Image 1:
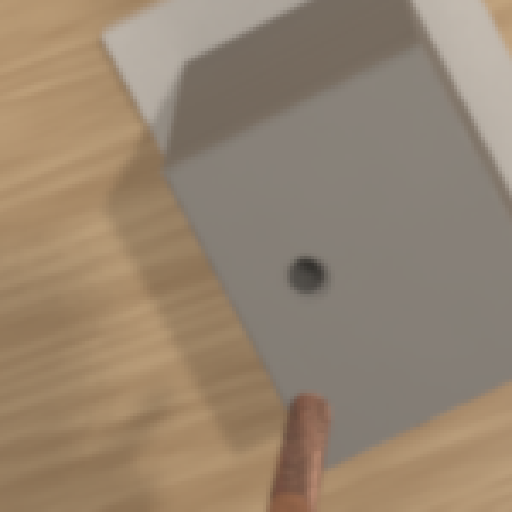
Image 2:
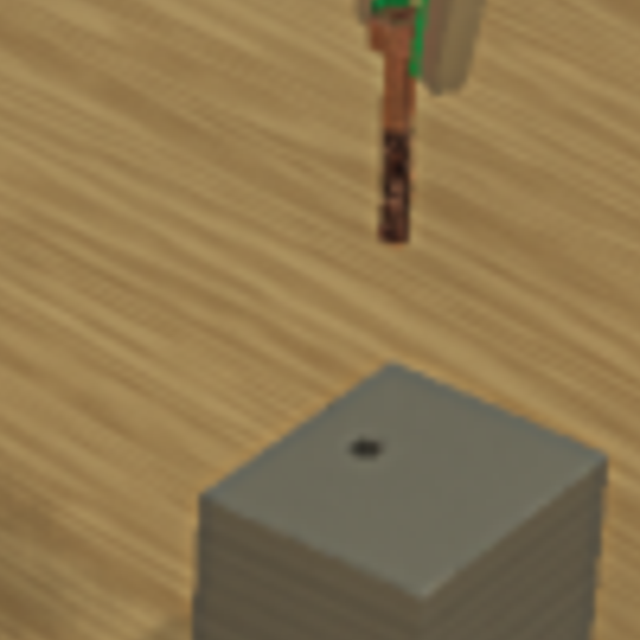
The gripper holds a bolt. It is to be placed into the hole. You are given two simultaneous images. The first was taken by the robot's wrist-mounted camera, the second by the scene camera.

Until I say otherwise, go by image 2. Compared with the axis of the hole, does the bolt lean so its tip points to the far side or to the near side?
near side

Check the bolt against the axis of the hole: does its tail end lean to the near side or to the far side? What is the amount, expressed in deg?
far side, 8°
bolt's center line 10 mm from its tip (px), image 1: [297, 479]
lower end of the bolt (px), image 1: [310, 412]
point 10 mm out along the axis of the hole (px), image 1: [308, 326]
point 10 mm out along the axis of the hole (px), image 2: [369, 375]

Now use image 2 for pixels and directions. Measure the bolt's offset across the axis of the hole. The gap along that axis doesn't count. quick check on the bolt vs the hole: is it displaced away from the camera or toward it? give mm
away from the camera, 1 mm
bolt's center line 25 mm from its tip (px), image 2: [400, 45]
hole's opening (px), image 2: [364, 444]
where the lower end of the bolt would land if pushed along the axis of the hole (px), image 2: [380, 439]
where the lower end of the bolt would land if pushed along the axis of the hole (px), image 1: [303, 259]

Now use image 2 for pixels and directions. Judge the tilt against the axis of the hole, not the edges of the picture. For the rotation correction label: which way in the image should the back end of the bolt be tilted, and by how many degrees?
Right, 2°

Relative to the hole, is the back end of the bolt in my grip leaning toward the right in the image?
No
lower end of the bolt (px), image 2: [394, 239]
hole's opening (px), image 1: [306, 279]

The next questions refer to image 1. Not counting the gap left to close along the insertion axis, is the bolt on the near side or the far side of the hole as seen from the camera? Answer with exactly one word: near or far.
near
